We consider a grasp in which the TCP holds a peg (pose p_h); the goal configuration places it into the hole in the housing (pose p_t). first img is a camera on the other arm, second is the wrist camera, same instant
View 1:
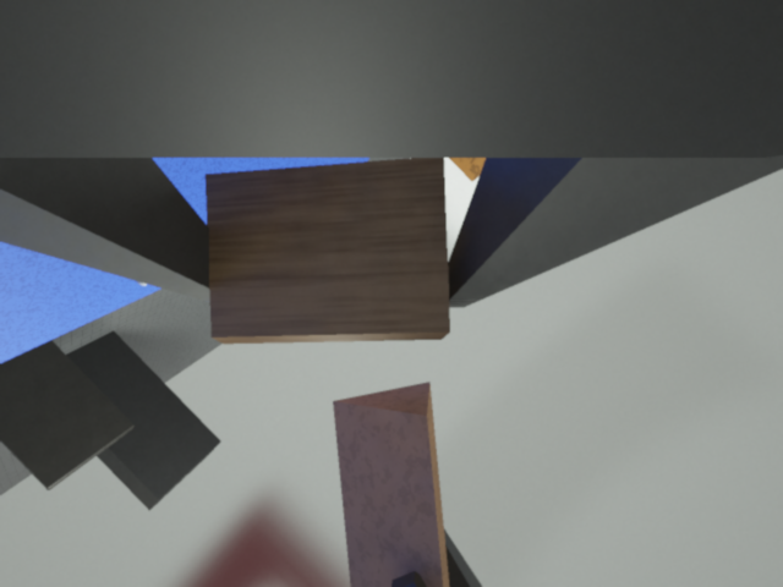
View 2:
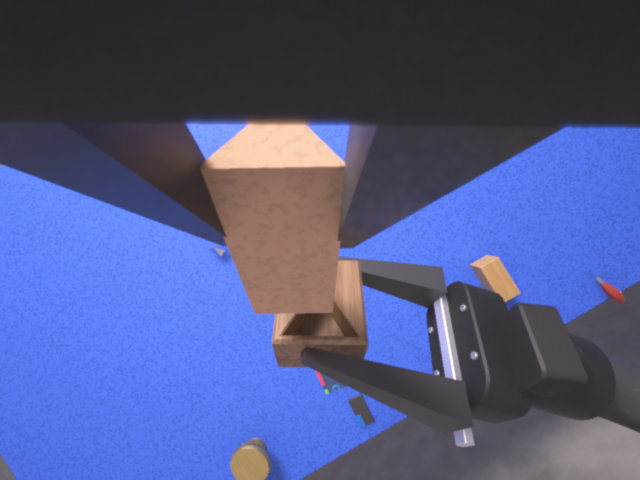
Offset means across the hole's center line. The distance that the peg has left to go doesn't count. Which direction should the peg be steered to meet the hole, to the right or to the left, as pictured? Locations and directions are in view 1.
It should be steered to the left.

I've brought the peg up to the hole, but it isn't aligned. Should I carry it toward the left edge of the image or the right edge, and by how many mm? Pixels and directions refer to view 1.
The left edge, 1.7 mm

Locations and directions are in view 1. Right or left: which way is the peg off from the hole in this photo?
It's off to the right.

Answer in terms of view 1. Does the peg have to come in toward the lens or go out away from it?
in

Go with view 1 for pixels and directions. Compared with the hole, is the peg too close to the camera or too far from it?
Too far

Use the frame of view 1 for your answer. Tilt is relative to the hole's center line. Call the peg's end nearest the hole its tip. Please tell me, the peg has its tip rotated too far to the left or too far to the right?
Too far to the left.
